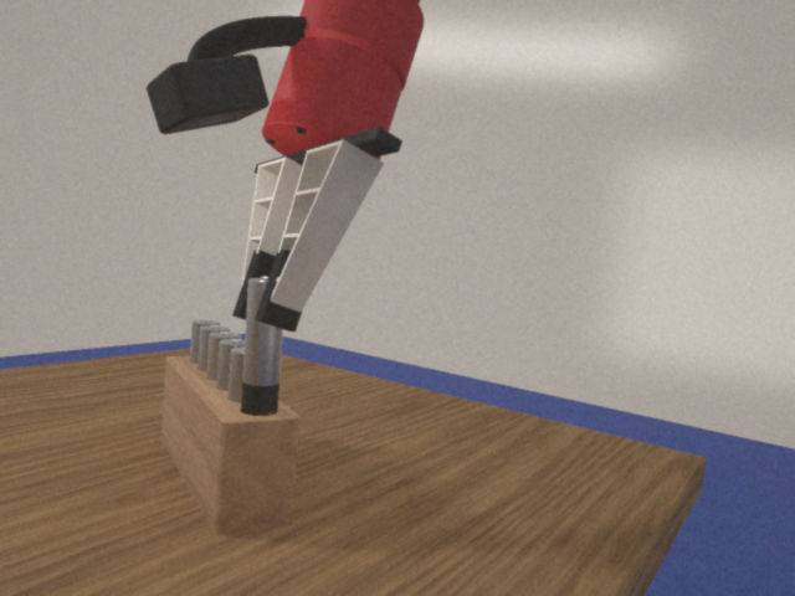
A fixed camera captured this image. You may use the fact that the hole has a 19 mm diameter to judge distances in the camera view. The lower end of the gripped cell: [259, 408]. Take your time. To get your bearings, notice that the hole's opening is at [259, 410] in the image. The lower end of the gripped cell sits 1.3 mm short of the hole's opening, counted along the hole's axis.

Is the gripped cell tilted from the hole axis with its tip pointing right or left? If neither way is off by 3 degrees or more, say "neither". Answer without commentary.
neither
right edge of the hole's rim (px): [278, 411]
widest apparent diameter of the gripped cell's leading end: 37 px
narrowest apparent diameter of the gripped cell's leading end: 10 px
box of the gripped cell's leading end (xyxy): [241, 403, 277, 413]
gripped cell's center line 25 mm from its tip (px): [262, 359]
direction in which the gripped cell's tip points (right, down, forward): [-0.08, 0.99, 0.11]
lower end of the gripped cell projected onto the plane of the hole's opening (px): [259, 410]
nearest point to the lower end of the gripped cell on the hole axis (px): [259, 408]
